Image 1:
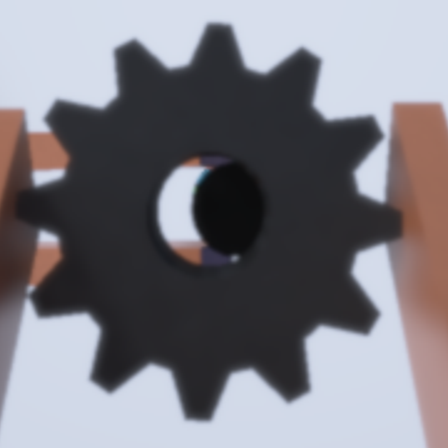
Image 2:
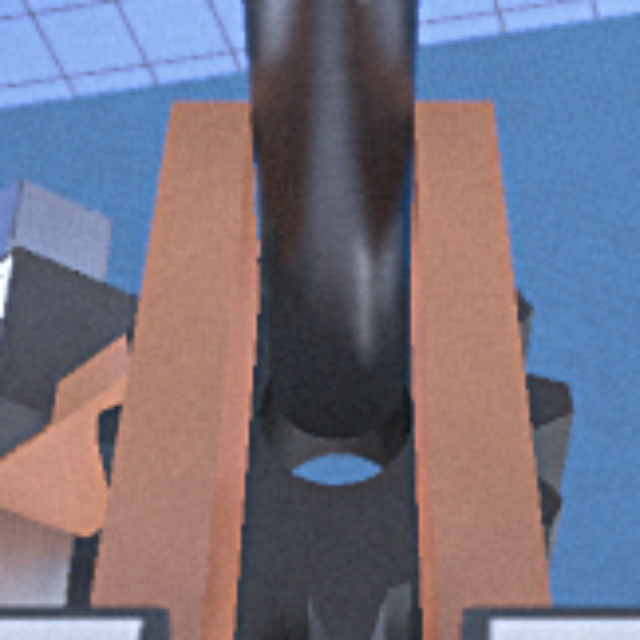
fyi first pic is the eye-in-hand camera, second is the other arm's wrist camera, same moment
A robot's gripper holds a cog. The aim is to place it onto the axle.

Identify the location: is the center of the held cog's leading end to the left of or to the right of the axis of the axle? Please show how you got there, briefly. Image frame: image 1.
Leading end at (211, 210), axle at (238, 209)
Gap along the axis ≈ 0.1 mm
Pushed straight on, it lands at (211, 210)
Its miss has a component of 26.1 px left
Scale that way ≈ 9.75 px/mm
Offset = 26.1 / 9.75 = 2.7 mm
So: Left
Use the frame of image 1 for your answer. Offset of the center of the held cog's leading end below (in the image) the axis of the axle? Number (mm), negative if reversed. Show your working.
Leading end at (211, 210), axle at (238, 209)
Gap along the axis ≈ 0.1 mm
Pushed straight on, it lands at (211, 210)
Its miss has a component of 1.3 px toward the bottom of the picture
Scale that way ≈ 9.99 px/mm
Offset = 1.3 / 9.99 = 0.1 mm
So: 0.1
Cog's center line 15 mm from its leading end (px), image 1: (209, 214)
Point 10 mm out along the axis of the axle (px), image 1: (239, 211)
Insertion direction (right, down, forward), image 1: [-0.01, 0.20, 0.98]
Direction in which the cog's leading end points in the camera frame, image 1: [-0.01, 0.20, 0.98]
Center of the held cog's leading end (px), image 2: (336, 412)
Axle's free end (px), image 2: (337, 376)
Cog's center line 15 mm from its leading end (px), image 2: (338, 509)
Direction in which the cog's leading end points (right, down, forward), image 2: [0.00, -0.70, -0.72]
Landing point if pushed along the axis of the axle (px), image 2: (336, 410)
